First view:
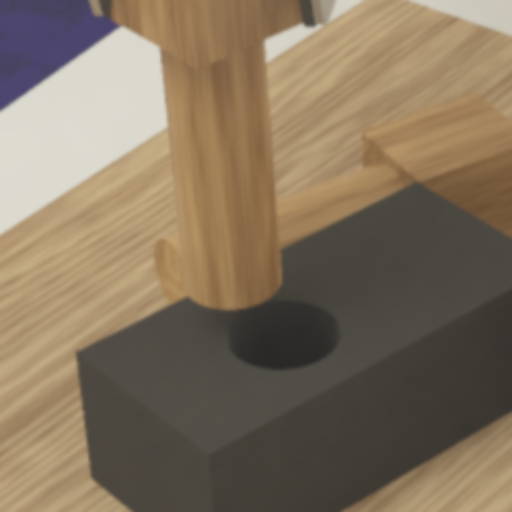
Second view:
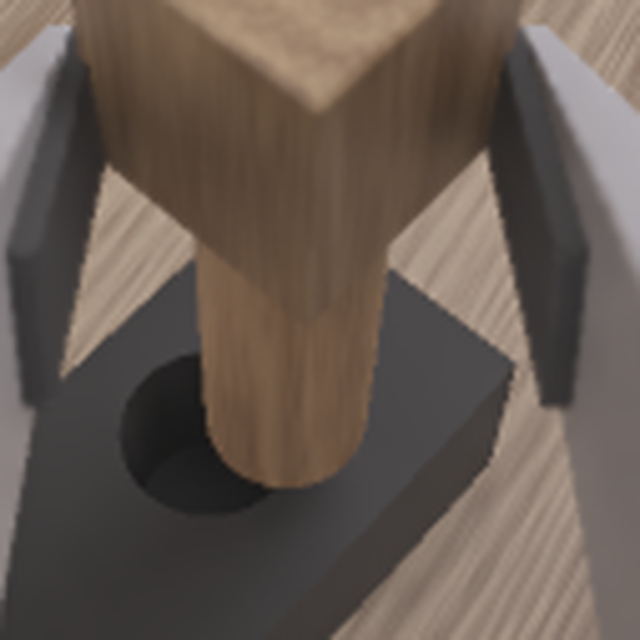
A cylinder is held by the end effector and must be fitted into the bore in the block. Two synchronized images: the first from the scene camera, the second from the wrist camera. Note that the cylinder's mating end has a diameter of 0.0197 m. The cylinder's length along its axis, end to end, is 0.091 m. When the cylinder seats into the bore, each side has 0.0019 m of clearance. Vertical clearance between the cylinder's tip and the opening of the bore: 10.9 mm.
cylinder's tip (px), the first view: (232, 281)
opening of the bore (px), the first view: (282, 334)
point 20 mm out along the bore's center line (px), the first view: (278, 253)
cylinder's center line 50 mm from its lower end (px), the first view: (213, 60)
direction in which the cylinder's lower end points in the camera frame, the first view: [0.04, 0.79, 0.61]
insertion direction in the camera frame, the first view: [0.02, 0.79, 0.62]
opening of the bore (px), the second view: (209, 432)
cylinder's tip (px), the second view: (286, 413)
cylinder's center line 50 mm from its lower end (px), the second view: (293, 197)
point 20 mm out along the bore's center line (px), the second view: (201, 362)
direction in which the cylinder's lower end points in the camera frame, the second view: [-0.02, 0.56, 0.83]
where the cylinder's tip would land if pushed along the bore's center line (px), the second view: (286, 449)
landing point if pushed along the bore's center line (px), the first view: (235, 324)

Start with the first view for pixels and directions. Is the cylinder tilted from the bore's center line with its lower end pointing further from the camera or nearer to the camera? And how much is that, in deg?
nearer, 1 deg

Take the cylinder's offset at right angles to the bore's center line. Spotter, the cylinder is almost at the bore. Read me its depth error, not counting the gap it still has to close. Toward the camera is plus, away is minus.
-4.2 mm

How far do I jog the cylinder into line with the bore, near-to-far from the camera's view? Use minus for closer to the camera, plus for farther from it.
-4.2 mm

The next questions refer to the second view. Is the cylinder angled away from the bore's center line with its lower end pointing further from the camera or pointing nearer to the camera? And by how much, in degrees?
further, 1 deg
